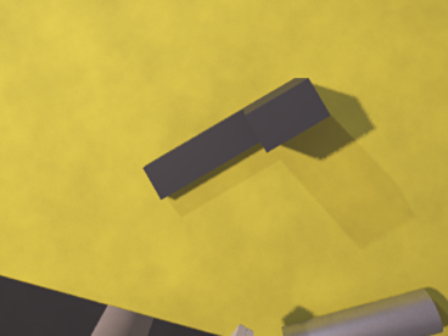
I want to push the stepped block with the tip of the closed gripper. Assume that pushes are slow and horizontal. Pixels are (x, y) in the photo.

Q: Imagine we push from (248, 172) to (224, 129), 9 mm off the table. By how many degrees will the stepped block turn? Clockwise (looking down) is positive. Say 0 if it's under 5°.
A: 26
